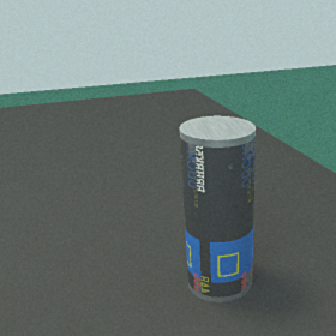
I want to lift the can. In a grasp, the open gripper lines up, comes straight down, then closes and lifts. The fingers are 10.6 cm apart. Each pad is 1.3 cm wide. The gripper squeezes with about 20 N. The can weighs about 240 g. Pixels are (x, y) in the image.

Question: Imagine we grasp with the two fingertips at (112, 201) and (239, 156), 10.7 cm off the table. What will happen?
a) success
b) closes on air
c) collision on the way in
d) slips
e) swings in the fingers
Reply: c
